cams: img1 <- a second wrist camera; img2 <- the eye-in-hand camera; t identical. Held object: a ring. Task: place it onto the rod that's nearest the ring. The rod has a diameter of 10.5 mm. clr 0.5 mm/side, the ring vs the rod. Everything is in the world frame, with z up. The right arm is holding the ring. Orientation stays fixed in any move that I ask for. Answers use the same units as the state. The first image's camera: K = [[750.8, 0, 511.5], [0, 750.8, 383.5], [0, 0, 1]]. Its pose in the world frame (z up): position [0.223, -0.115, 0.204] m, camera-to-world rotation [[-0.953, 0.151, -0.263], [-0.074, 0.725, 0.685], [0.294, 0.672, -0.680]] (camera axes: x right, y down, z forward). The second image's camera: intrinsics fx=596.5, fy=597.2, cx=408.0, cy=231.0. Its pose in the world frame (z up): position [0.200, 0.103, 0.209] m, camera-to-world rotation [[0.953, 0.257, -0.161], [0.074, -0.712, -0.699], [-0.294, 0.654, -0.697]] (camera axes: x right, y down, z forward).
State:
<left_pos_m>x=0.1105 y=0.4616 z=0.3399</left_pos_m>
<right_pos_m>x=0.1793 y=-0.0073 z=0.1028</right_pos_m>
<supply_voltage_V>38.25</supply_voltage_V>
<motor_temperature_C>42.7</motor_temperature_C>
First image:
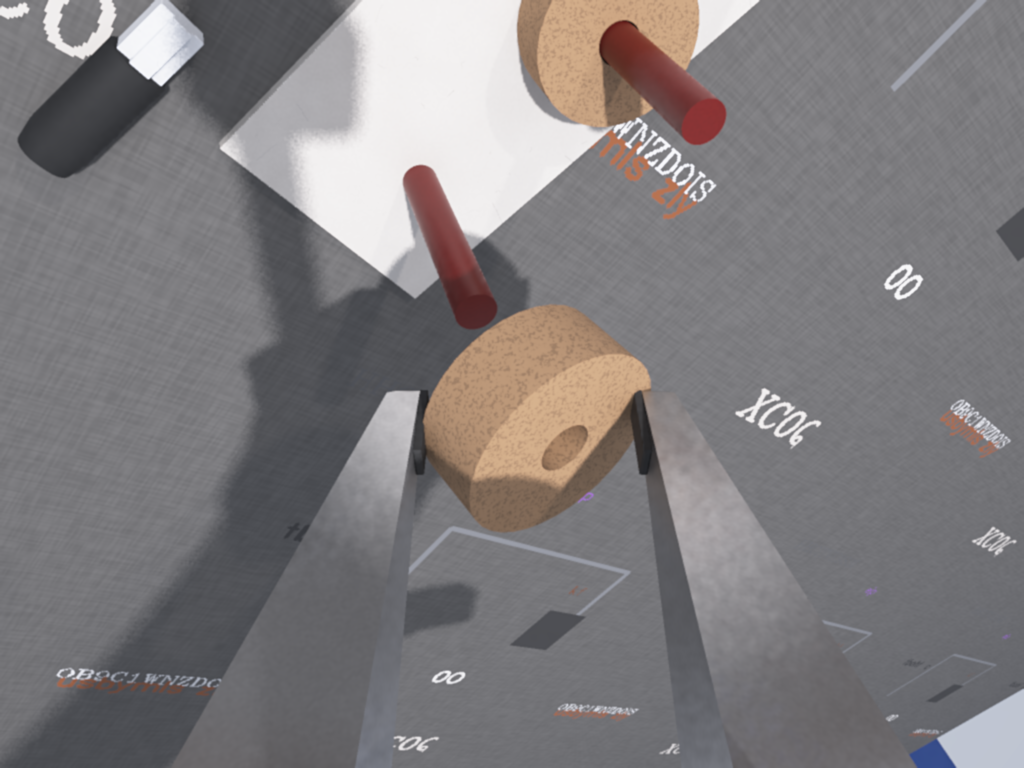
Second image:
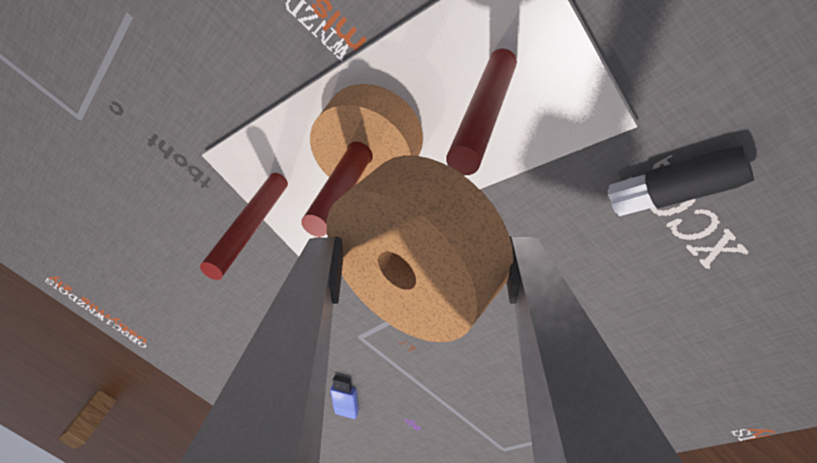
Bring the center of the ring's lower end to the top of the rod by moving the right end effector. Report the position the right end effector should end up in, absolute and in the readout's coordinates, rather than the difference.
x=0.1792 y=-0.0062 z=0.0726

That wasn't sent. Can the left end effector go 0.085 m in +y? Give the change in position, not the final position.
x=0.0000 y=0.0850 z=0.0000
